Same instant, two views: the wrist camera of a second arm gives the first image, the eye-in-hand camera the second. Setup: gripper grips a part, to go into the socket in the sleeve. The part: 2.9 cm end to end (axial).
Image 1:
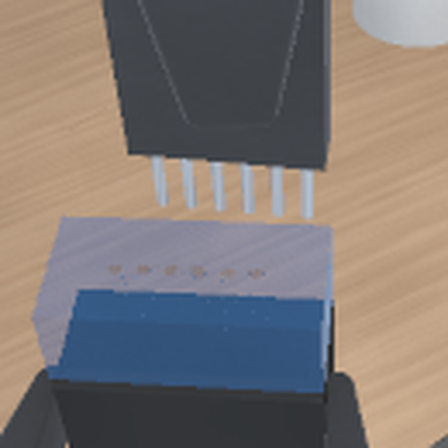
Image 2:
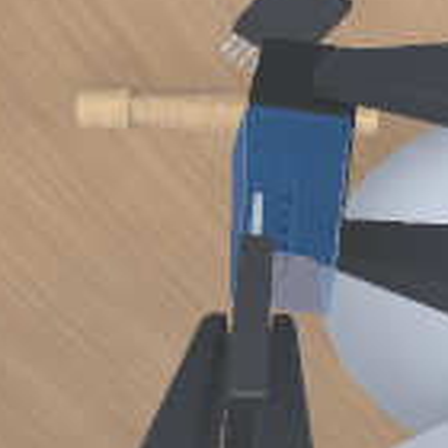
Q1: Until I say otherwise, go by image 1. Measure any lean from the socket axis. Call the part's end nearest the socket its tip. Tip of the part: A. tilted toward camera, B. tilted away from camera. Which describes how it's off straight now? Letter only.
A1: B
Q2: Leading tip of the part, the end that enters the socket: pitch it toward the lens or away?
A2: Toward the lens
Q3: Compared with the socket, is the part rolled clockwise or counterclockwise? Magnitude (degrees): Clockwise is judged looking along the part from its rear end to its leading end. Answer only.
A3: clockwise, 3°
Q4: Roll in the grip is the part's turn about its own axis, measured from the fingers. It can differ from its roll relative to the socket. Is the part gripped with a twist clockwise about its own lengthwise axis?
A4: yes
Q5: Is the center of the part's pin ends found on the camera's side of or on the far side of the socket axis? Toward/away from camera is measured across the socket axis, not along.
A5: far side
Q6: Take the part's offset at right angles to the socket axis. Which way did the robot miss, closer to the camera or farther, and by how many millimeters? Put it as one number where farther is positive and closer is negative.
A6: +2 mm
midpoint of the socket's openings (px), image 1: x=184, y=270
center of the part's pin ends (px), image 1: x=234, y=208
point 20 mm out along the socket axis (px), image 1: x=160, y=91
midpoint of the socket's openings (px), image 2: x=283, y=238
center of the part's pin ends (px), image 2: x=253, y=238
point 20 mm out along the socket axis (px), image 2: x=257, y=368
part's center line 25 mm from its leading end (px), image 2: x=244, y=414
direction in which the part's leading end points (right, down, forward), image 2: [-0.06, -0.70, 0.71]
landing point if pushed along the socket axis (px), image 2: x=260, y=208
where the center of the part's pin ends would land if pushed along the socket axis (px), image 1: x=238, y=249
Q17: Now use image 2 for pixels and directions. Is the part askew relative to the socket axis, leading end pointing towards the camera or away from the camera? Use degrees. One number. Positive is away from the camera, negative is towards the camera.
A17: 2
